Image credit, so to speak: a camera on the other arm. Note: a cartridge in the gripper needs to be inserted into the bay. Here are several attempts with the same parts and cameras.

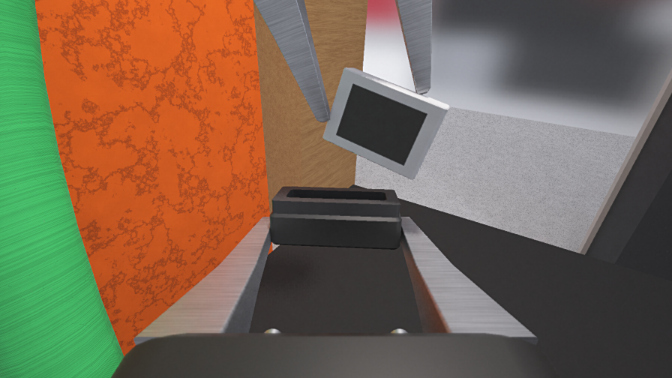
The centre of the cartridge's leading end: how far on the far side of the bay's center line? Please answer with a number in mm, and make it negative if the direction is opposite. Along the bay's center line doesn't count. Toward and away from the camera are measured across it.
+1.8
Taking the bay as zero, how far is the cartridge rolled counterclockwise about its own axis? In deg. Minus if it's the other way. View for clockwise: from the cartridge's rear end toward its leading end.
-18
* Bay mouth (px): (336, 194)
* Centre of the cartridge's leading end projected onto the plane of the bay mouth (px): (367, 194)
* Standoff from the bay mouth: 20.9 mm

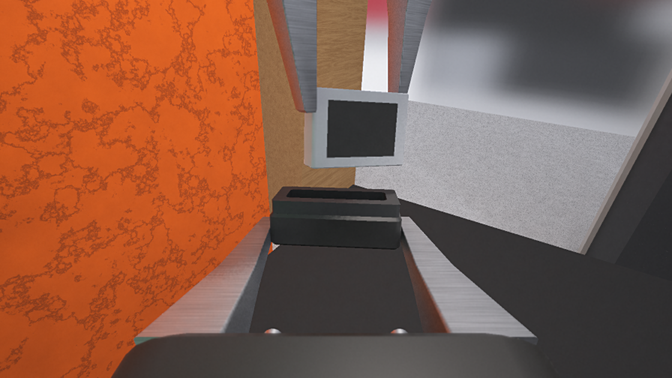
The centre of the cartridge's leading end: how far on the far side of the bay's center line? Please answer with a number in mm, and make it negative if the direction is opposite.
-1.0
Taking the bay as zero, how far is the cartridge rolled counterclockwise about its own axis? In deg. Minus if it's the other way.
+27
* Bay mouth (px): (336, 194)
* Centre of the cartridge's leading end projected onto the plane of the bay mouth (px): (353, 195)
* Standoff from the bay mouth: 16.5 mm

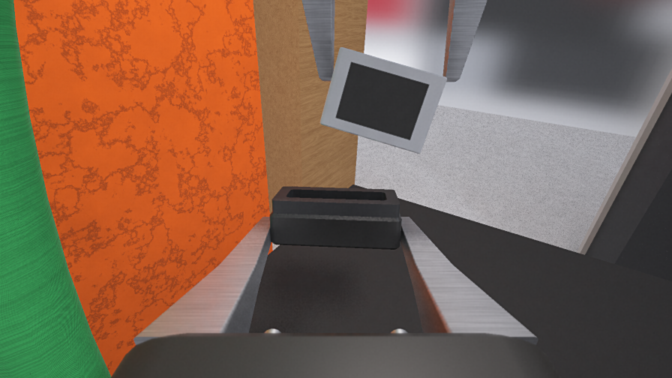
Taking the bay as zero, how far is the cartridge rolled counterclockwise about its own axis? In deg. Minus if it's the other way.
-3
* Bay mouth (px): (336, 194)
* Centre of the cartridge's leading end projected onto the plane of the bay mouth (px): (367, 195)
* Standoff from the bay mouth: 30.2 mm

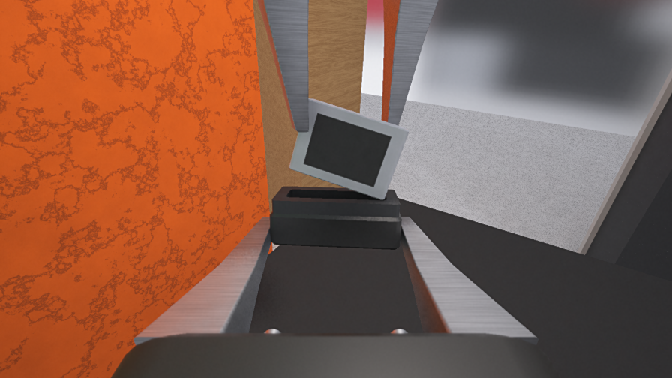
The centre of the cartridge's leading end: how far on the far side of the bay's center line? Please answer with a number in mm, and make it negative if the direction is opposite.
0.0
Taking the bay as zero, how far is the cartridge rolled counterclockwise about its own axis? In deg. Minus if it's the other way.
-5
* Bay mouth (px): (336, 194)
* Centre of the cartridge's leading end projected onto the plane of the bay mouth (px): (337, 194)
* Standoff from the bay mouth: 7.2 mm
